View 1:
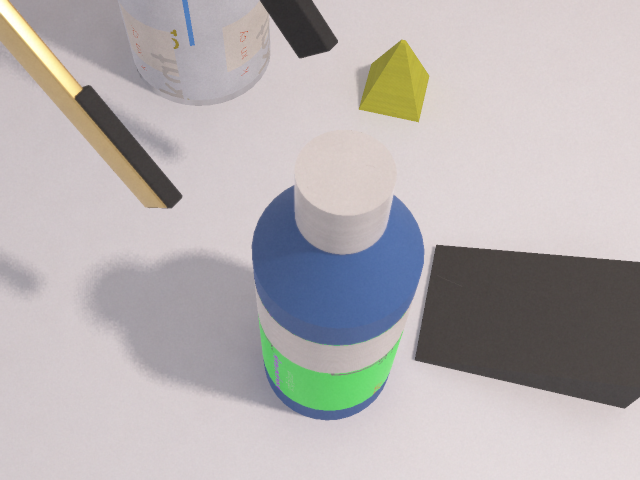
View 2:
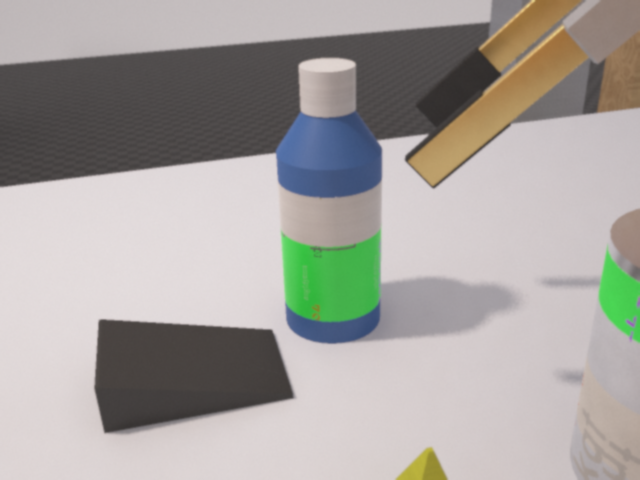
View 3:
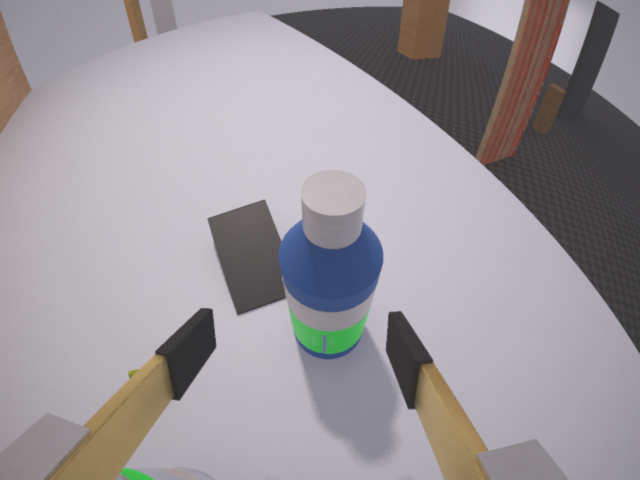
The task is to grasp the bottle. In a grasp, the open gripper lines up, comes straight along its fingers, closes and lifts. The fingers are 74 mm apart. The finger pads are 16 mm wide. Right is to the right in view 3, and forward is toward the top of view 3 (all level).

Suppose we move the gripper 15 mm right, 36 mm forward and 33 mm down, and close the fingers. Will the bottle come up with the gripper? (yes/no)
yes

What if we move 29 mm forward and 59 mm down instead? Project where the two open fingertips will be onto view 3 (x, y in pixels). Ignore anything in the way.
[248, 320] and [365, 322]

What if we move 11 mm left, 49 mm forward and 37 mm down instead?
[227, 274] and [349, 276]

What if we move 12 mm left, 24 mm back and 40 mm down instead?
[209, 395] and [352, 403]

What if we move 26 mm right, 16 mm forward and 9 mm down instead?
[279, 305] and [433, 304]

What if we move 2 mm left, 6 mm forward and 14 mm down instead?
[220, 328] and [375, 332]

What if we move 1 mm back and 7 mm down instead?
[218, 336] and [384, 339]

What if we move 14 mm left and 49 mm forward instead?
[206, 239] and [348, 240]

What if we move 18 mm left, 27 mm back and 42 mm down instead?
[200, 400] and [339, 409]
